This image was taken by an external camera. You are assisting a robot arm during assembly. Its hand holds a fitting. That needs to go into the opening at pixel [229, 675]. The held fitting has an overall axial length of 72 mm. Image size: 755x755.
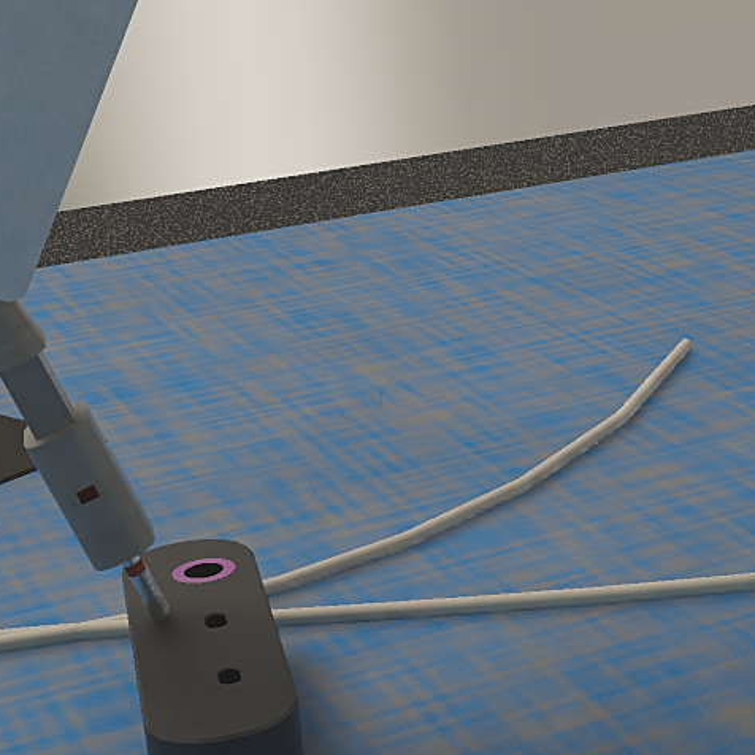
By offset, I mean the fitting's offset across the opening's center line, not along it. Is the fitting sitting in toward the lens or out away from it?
out

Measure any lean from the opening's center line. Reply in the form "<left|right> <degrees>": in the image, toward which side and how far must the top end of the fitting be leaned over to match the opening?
right 19

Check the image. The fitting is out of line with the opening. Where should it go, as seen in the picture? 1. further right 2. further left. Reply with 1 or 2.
1

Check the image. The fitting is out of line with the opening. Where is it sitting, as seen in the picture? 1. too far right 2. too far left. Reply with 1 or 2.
2
